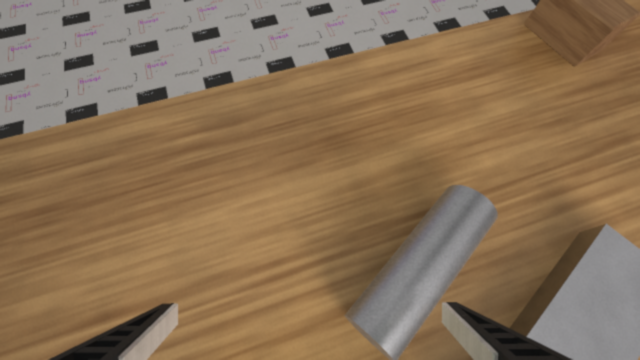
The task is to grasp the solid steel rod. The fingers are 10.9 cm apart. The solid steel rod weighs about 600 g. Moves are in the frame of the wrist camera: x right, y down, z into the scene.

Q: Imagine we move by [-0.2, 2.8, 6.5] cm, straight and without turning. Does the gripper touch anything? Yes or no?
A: Yes

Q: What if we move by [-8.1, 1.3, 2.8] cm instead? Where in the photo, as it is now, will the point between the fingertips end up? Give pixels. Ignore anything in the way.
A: [152, 316]

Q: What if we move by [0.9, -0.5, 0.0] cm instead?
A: [333, 299]

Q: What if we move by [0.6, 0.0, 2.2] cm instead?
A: [324, 293]

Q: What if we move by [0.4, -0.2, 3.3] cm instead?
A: [320, 283]

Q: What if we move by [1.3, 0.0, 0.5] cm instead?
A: [342, 307]

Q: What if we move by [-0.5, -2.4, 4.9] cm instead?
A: [305, 234]

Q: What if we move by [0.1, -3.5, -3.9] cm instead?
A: [311, 250]
